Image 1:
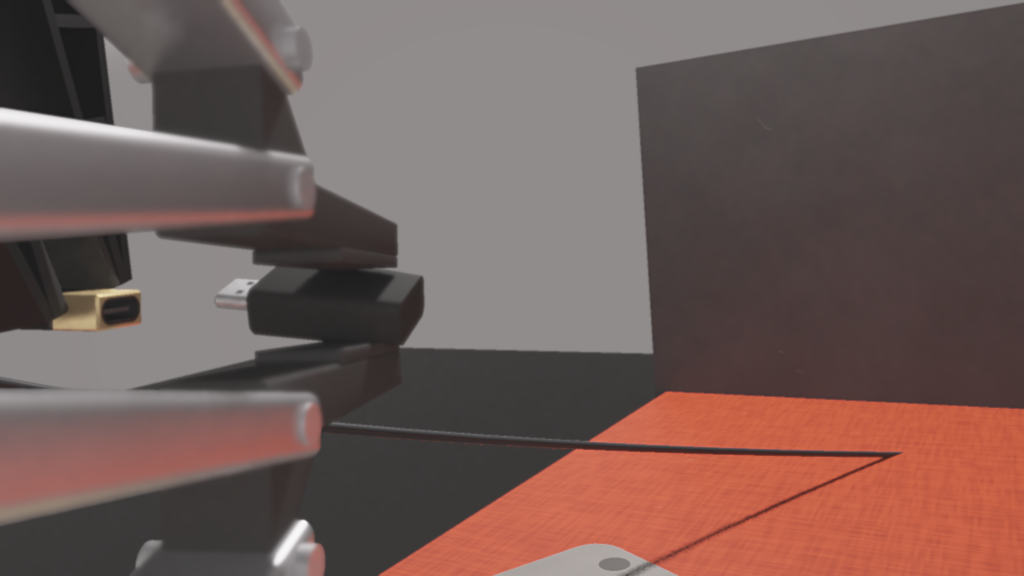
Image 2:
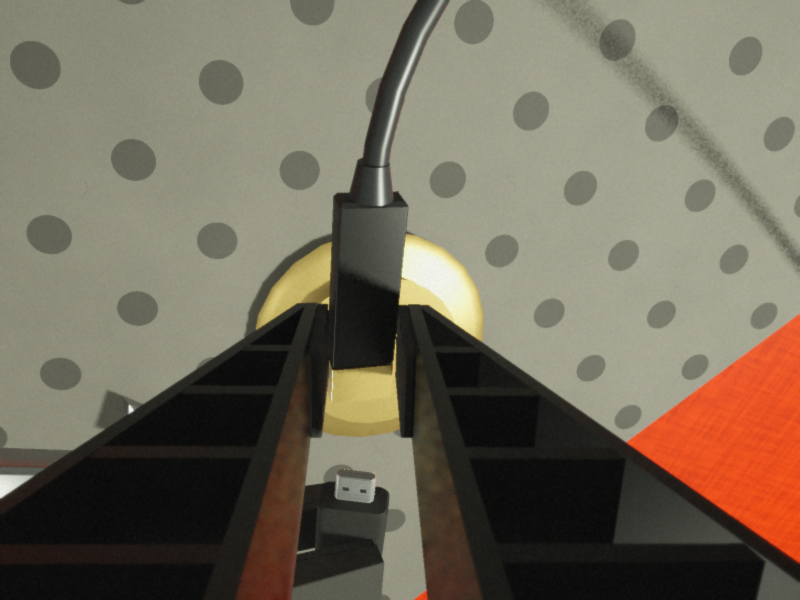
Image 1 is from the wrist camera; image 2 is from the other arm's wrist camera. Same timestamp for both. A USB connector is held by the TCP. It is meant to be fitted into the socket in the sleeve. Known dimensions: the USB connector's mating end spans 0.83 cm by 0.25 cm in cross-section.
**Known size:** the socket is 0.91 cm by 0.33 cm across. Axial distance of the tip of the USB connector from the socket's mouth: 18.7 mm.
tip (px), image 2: [356, 474]
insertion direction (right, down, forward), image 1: [-0.99, -0.01, 0.16]
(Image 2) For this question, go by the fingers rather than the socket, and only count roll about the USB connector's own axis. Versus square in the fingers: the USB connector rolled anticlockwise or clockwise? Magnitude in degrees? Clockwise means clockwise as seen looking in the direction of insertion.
anticlockwise, 23°
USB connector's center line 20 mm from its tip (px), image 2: [350, 536]
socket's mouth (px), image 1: [121, 310]
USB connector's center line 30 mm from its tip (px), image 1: [406, 308]
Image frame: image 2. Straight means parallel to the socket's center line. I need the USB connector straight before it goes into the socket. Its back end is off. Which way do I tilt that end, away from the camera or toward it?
Toward the camera.
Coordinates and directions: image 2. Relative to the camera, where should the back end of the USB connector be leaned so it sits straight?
Toward the camera
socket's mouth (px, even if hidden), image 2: [357, 392]
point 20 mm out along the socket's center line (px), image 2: [352, 468]
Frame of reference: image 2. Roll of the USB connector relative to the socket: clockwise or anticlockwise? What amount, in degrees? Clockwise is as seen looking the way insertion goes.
anticlockwise, 19°
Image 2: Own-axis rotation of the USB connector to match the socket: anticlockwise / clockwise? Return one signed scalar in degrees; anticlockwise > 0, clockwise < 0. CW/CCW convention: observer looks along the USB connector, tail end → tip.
-19
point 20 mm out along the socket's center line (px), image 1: [234, 312]
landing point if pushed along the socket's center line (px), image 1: [121, 291]
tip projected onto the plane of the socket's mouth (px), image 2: [361, 402]
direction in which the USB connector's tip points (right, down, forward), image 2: [0.09, -0.82, -0.56]
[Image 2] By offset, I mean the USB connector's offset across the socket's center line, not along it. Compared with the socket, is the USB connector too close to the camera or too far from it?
Too close
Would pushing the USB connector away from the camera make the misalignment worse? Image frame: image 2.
No
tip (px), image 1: [226, 293]
